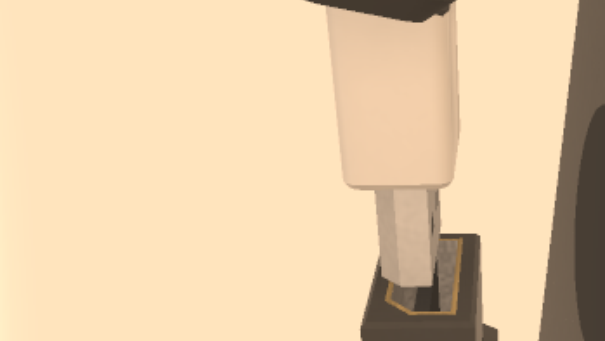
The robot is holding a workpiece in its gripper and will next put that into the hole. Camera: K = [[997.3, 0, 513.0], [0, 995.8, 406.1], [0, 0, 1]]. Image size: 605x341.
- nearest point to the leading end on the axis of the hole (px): x=425, y=271
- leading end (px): x=412, y=256
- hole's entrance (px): x=425, y=274
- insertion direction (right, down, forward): [0.01, 0.84, 0.54]
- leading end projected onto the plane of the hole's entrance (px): x=412, y=258

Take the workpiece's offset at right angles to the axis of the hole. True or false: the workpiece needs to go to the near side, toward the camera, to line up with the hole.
True

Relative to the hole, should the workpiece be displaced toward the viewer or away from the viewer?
Toward the viewer
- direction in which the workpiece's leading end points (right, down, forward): [0.01, 0.85, 0.53]

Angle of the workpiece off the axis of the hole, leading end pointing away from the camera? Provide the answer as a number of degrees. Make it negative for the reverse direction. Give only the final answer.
-1

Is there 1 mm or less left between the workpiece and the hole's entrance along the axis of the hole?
yes

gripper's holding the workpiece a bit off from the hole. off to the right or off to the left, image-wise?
to the left

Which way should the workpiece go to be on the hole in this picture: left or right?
right
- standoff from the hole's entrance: 0 mm
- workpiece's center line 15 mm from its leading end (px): x=401, y=89
